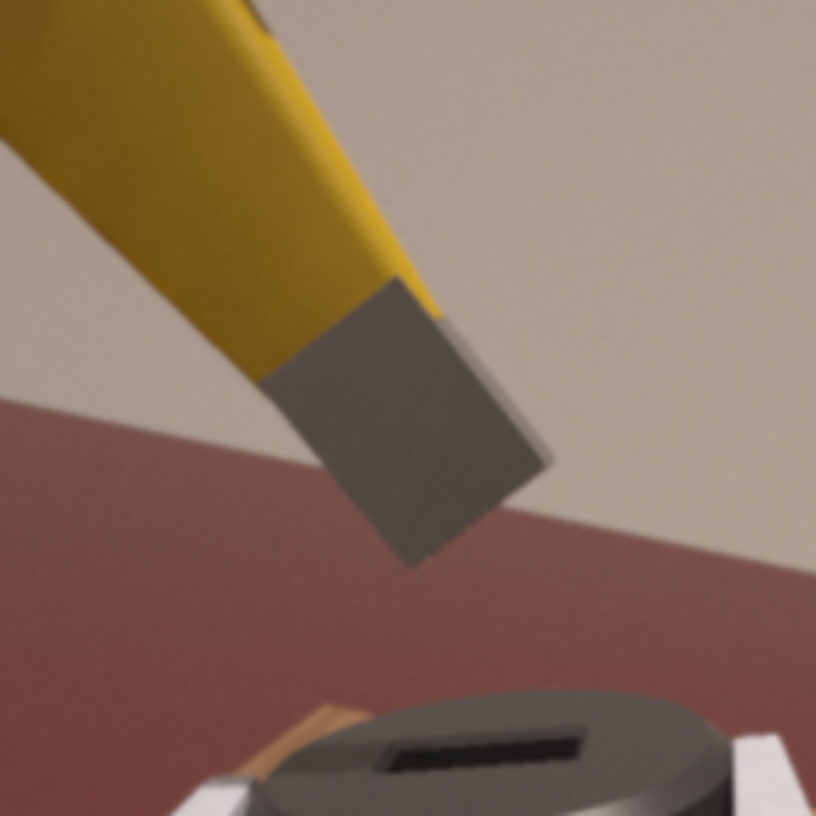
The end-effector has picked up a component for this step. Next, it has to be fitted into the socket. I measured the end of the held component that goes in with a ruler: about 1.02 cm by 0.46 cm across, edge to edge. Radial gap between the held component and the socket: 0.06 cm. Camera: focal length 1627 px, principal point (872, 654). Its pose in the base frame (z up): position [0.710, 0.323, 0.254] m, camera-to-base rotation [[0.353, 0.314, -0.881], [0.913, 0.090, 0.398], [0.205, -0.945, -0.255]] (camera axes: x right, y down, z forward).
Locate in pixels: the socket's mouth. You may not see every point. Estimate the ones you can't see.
(483, 749)
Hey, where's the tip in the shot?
(485, 514)
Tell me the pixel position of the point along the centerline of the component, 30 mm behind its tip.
(144, 87)
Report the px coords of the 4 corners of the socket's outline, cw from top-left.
(398, 741), (580, 728), (571, 757), (379, 772)
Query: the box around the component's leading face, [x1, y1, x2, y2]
[413, 463, 555, 568]
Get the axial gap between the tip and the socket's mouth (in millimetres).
14.7 mm
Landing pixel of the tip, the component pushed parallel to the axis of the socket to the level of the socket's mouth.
(512, 749)
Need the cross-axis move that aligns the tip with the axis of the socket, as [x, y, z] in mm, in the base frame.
[-0.9, -1.6, -0.5]
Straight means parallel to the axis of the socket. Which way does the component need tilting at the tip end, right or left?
Left
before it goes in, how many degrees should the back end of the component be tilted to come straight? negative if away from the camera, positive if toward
+12°
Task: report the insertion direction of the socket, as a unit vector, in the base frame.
[0.08, 0.24, -0.97]
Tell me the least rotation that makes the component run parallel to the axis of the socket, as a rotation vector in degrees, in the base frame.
[-31, 14, 1]
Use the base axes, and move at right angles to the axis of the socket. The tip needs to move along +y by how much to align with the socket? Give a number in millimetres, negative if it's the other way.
-1.6
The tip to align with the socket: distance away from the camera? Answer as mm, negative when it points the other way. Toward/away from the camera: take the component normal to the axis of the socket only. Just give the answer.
+0.7
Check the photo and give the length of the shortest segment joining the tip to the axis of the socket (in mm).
1.9 mm
